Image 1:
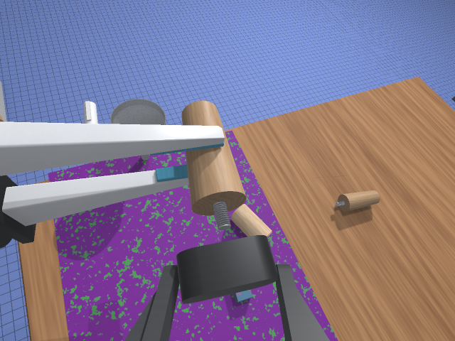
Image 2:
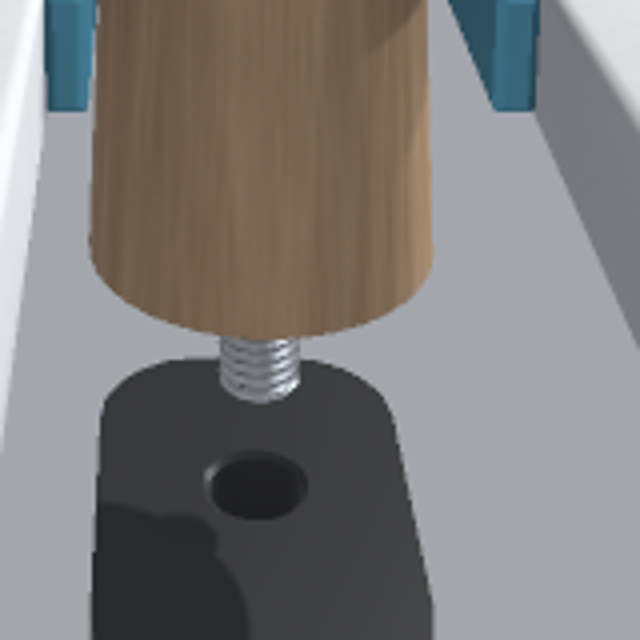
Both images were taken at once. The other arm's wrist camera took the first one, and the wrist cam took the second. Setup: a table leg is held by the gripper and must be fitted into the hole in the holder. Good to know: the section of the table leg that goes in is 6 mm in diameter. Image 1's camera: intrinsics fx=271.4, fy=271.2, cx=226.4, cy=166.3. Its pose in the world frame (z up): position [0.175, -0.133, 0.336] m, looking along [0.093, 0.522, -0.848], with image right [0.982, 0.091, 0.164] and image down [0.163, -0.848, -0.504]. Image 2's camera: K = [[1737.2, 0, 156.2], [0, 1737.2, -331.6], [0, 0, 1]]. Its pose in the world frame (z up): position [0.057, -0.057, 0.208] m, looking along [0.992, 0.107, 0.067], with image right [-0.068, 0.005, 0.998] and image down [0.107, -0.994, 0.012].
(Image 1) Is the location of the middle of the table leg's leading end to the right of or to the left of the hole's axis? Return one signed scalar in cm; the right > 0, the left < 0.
+0.04
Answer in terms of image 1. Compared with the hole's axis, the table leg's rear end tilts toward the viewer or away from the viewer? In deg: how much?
0°
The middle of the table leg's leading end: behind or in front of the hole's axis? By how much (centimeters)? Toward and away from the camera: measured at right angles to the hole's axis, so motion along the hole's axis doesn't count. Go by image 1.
0.01 cm in front
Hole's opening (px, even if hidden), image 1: (228, 248)
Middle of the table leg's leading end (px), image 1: (224, 227)
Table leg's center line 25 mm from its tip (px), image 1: (213, 177)
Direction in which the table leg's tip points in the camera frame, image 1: [0.21, 0.84, -0.50]
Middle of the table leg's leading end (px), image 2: (258, 379)
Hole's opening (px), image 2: (255, 484)
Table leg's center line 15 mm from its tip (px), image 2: (260, 191)
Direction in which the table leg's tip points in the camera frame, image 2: [0.00, 0.98, 0.20]
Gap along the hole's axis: 0.85 cm
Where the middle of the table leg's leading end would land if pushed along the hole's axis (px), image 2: (257, 481)
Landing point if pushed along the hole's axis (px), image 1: (228, 247)
